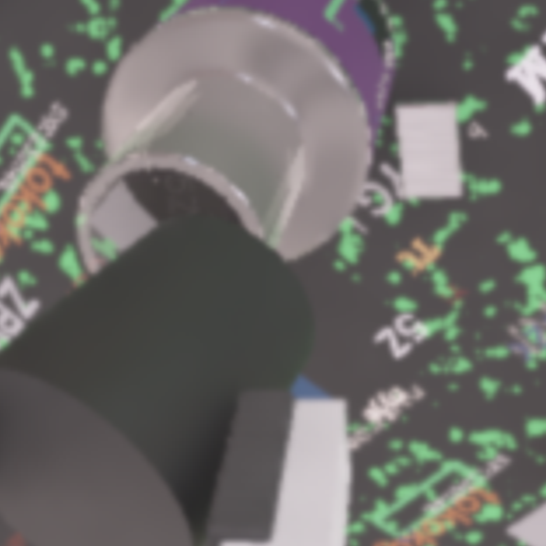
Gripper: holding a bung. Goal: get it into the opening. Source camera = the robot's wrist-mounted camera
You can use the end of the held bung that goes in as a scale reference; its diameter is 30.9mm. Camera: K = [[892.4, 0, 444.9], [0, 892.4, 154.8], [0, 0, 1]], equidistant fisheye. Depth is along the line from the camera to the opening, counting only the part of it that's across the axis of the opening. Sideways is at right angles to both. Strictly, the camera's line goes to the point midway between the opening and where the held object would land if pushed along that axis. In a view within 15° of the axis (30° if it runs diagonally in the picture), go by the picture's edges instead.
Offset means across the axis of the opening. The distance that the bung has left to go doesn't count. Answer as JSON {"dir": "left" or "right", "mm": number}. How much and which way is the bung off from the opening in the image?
{"dir": "right", "mm": 12}
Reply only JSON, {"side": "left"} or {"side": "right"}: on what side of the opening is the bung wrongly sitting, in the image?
{"side": "right"}
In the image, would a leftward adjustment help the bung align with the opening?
Yes
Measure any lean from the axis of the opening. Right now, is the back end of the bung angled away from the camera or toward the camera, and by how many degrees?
Away from the camera, 8 degrees
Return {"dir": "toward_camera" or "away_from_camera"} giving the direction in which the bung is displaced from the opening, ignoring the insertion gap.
{"dir": "toward_camera"}
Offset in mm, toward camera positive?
18 mm
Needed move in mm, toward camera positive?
-18 mm
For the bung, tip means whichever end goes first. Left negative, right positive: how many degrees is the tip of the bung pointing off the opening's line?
11°
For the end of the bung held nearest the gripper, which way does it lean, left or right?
left
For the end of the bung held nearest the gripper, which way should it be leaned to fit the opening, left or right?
right
